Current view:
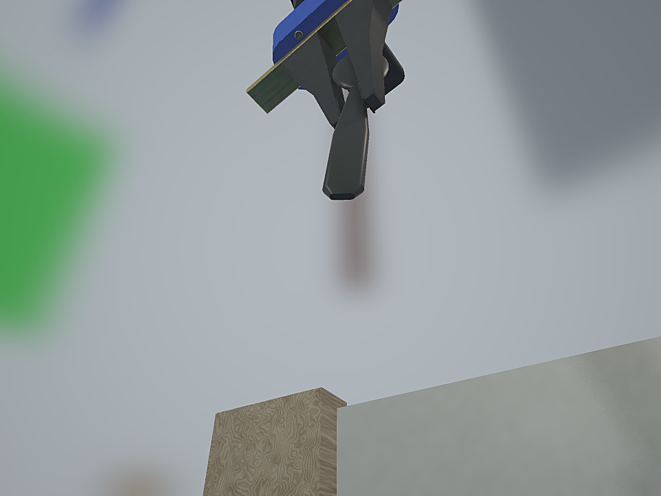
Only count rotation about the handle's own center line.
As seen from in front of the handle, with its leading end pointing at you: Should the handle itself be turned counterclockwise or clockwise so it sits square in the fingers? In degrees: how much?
Counterclockwise, 31°
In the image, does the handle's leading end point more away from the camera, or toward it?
Toward
